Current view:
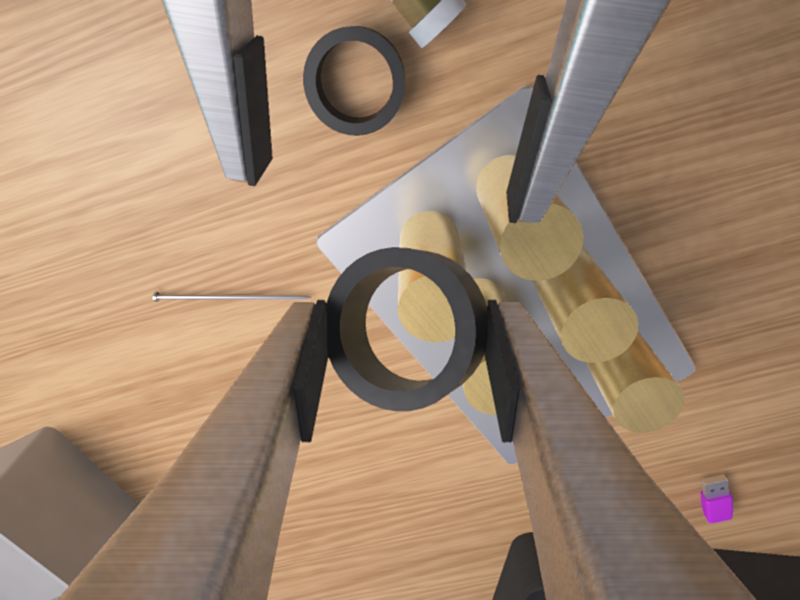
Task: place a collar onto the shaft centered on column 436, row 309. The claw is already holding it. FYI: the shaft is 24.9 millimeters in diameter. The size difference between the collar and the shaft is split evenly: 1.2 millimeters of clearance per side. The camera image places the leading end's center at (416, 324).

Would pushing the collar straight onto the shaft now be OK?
Not yet. Swing the collar's rear end 19 degrees right and 27 degrees farther from the camera, pivoting on its leading end. Move the collar 5.8 mm right and 17.3 mm farther from the camera. Then push it straight on.
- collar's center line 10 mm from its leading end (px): (401, 328)
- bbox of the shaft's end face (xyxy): [397, 274, 475, 342]
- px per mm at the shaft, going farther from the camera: 2.7
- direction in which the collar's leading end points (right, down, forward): [0.36, -0.03, 0.93]
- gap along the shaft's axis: 37.4 mm
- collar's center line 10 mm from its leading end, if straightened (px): (417, 347)
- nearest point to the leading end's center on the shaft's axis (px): (443, 380)
